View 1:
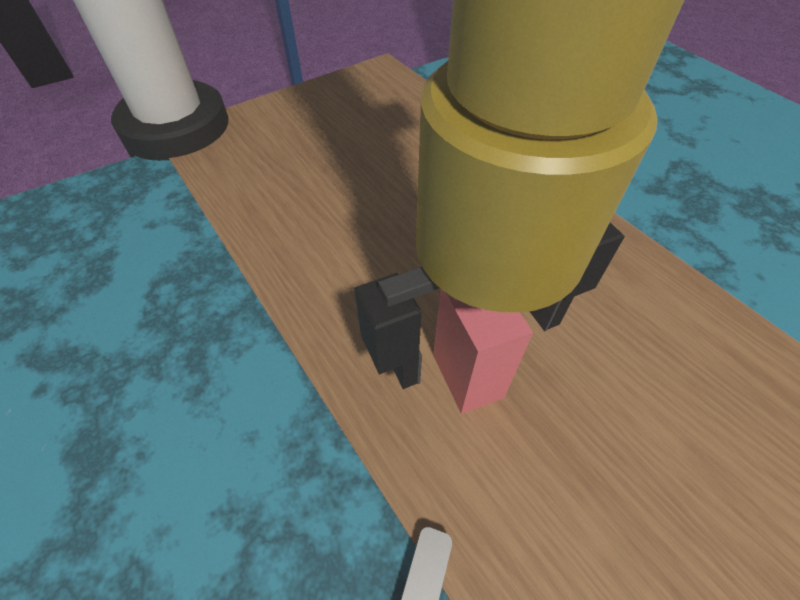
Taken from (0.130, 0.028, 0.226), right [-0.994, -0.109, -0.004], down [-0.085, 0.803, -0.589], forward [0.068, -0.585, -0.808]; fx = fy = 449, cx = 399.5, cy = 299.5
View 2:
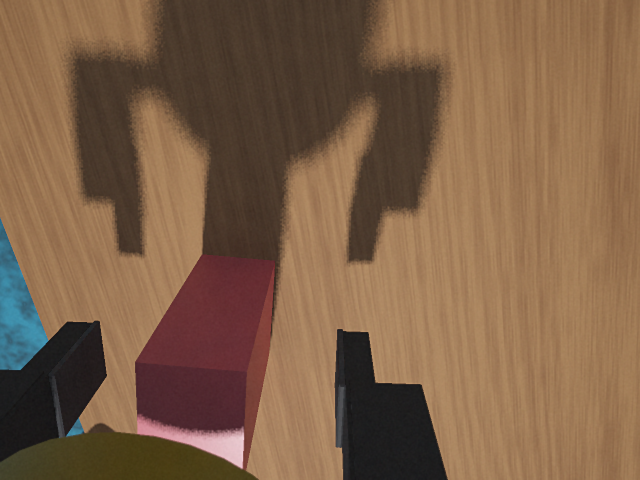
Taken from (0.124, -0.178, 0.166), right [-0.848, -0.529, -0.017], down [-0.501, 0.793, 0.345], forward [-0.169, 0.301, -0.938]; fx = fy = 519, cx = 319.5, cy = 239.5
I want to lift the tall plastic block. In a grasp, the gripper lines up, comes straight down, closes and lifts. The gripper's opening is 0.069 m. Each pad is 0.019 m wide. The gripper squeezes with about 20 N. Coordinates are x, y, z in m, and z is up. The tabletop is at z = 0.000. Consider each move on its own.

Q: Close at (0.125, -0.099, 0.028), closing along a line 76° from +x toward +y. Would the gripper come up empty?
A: Yes.

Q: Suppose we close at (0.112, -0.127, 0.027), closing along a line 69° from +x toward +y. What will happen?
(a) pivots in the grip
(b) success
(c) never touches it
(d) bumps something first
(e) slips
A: d

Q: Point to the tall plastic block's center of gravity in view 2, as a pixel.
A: (218, 356)
